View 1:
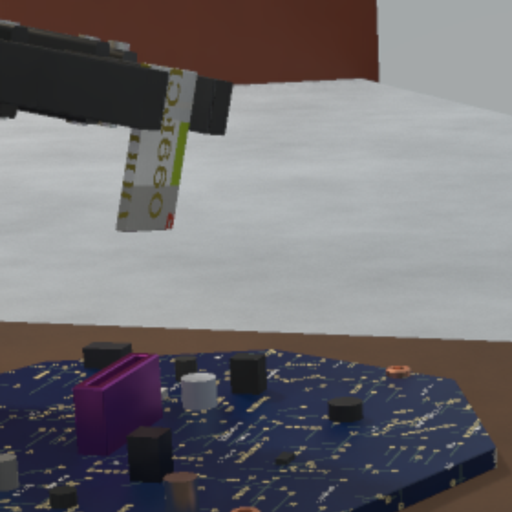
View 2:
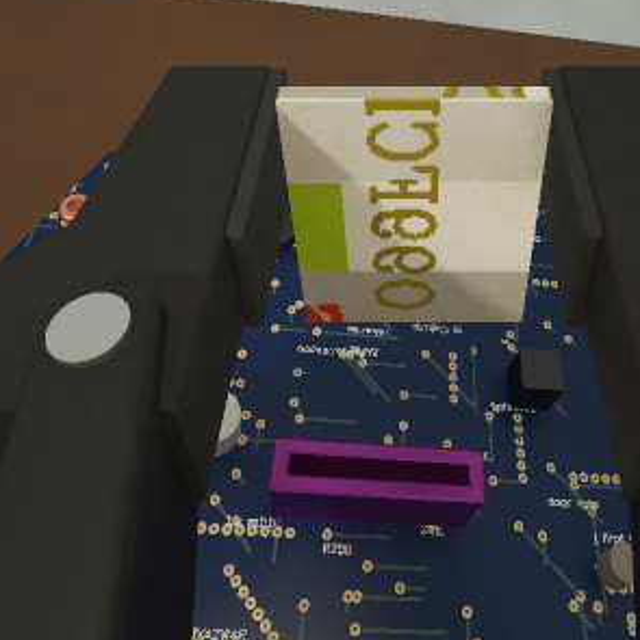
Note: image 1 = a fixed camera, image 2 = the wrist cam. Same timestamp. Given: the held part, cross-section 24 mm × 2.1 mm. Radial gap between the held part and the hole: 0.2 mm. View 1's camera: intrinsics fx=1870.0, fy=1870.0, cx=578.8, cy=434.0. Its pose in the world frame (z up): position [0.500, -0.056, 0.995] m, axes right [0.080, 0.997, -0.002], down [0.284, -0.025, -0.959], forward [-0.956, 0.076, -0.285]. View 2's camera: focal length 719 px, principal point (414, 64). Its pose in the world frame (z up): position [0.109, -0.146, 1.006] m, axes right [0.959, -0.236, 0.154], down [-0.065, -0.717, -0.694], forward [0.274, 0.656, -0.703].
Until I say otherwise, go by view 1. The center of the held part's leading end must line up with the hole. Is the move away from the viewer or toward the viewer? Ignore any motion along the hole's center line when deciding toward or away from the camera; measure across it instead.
Away
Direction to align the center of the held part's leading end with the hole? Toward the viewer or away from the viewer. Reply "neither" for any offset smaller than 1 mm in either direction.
Away
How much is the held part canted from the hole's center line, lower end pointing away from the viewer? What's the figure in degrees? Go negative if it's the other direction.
-4
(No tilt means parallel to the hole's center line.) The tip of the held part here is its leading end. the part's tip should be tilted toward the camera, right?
no
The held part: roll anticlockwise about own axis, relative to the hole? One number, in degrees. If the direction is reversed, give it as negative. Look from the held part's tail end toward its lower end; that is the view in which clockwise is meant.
0
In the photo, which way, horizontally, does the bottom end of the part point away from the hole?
Left
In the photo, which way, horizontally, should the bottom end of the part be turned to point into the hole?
Right
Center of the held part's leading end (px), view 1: (144, 230)
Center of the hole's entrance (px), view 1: (116, 369)
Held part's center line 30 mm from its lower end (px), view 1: (168, 78)
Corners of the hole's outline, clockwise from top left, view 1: (85, 384), (134, 354), (146, 355), (97, 385)
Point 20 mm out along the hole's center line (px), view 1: (109, 272)
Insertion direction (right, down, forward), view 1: [0.00, 0.96, 0.28]
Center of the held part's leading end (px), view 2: (414, 315)
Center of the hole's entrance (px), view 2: (380, 468)
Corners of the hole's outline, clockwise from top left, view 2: (289, 452), (470, 463), (470, 484), (287, 473)
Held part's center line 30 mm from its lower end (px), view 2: (414, 109)
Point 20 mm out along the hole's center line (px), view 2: (401, 416)
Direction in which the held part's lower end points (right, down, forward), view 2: [0.00, 0.81, 0.58]
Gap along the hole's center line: 0.0287 m
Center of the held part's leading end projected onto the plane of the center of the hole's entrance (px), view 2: (383, 406)
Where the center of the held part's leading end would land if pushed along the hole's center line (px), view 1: (154, 371)
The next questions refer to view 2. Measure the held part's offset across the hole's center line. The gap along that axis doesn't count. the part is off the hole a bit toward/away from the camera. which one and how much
away, 7.6 mm
